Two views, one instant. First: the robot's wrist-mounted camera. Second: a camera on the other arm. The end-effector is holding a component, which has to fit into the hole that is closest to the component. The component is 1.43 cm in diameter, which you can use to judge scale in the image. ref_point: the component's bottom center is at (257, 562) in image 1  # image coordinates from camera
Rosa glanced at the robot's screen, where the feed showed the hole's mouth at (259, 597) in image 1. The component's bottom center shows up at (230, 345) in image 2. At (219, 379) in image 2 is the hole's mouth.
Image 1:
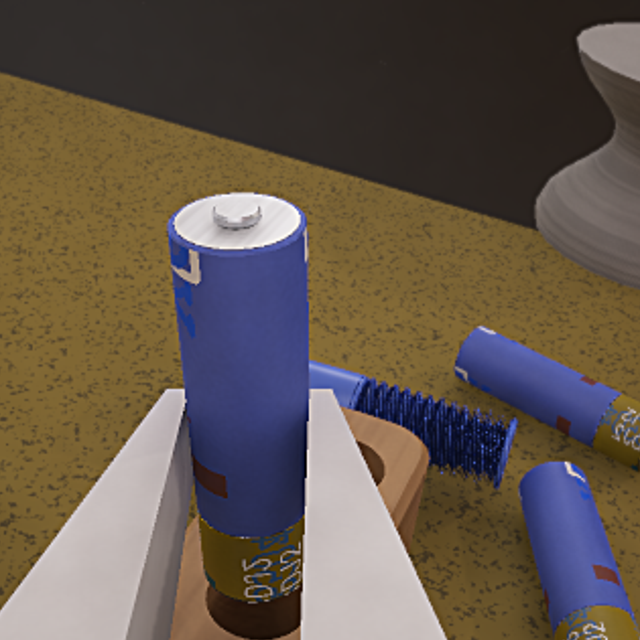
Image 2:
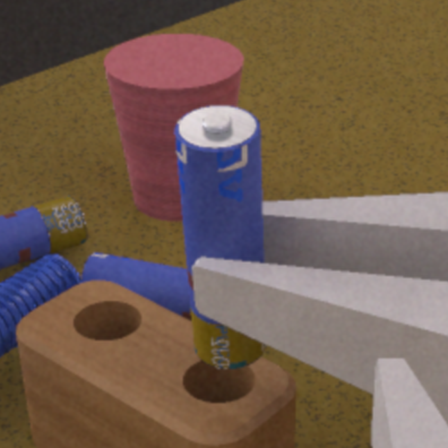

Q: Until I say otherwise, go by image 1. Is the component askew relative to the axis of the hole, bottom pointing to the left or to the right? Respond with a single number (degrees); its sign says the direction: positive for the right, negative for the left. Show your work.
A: Bottom at (257, 562)
50 mm back along its center line: (237, 219)
If it were straight, that would be at (289, 221)
The difference has a component of 52.3 px to the left
At about 9.78 px/mm, that's 52.3 / 9.78 = 5.3 mm
Its rear end leans asin(5.3 / 50) = 6° that way, so its bottom points to the right
Answer: 6

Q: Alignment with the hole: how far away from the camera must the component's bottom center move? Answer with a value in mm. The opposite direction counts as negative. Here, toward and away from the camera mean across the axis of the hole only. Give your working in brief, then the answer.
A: Image 1: bottom at (257, 562), hole at (259, 597)
Image 2: bottom at (230, 345), hole at (219, 379)
Let g be the gap along the axis, d the offset away from image 1's camera, and s the offset to the right in image 1
s ≈ -0.6 mm
In image 1 it looks 4.5 mm out along the axis: 0.66 g + 0.75 d = 4.5
In image 2 it looks 2.4 mm across the axis (right is positive): -0.93 d + 0.36 s = 2.4
Solving: g = 10.0 mm, d = -2.8 mm
Answer: 2.8
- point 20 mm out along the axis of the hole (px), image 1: (269, 491)
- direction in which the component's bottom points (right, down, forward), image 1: [0.00, 0.83, 0.56]
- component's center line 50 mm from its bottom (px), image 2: (217, 126)
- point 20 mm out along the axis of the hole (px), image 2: (217, 298)
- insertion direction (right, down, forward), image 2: [-0.01, 0.81, 0.59]
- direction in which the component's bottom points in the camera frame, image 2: [0.02, 0.75, 0.67]
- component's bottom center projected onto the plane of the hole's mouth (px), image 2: (230, 384)
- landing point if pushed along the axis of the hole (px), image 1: (253, 612)
